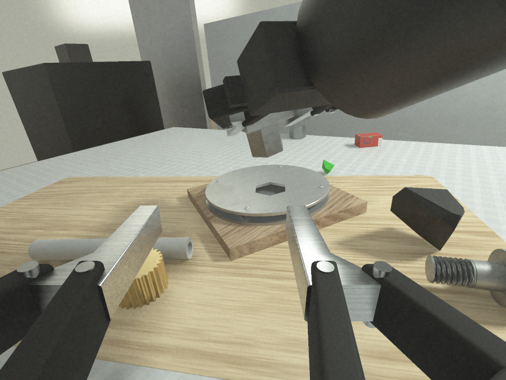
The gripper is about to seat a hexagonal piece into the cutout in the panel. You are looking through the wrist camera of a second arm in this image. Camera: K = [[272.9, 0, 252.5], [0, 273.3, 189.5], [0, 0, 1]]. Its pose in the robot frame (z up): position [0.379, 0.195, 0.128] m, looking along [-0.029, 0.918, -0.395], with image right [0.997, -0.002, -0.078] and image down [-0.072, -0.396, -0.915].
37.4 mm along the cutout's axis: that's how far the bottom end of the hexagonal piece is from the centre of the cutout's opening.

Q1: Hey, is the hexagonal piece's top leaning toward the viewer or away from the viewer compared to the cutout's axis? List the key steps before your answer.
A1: If it were straight, the hexagonal piece would be seen about 74° from end-on
It's seen about 70° from end-on
Its top leans 74 - 70 = 4° toward the viewer, so its bottom points away from the viewer
So: Toward
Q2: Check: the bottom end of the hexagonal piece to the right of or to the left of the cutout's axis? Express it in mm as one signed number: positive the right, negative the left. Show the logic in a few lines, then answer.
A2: Bottom at [268, 151], cutout at [270, 188]
Gap along the axis ≈ 37.4 mm
Pushed straight in, it lands at [270, 189]
Its miss has a component of 0.1 px to the right
Scale that way ≈ 1.03 px/mm
Offset = 0.1 / 1.03 = 0.1 mm
So: 0.1
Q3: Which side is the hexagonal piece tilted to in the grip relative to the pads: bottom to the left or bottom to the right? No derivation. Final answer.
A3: Right
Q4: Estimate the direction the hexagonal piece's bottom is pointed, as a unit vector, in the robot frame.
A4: [0.17, 0.08, -0.98]
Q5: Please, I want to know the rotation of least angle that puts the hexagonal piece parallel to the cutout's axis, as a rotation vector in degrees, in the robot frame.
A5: [-5, 10, 0]
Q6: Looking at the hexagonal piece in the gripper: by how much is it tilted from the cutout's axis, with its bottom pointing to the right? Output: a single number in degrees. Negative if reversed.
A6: 10
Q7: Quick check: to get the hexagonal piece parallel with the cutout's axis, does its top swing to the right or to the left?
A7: Right
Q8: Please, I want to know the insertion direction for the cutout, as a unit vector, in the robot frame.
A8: [0.00, 0.00, -1.00]
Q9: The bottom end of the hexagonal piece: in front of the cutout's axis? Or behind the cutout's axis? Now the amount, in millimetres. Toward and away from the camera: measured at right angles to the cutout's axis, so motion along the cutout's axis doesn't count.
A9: Hard to tell from this view: somewhere between 6.0 mm in front and 5.0 mm behind. I'd look again from closer, or from another side.
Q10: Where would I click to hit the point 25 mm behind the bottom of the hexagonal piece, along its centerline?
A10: [261, 125]
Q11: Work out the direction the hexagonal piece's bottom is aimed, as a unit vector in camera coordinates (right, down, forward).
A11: [0.25, 0.86, 0.46]
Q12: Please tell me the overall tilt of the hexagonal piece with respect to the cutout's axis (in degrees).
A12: 11°
